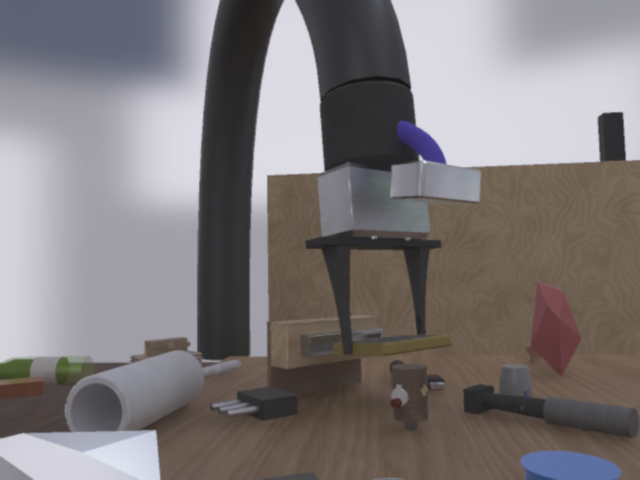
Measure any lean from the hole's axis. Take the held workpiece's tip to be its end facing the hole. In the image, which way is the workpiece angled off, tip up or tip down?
Tip down

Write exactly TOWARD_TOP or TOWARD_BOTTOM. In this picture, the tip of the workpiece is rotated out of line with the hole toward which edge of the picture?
TOWARD_BOTTOM

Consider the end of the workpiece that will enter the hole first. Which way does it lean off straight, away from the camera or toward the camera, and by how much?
Away from the camera, 2°

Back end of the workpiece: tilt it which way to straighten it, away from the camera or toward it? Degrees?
Away from the camera, 2°
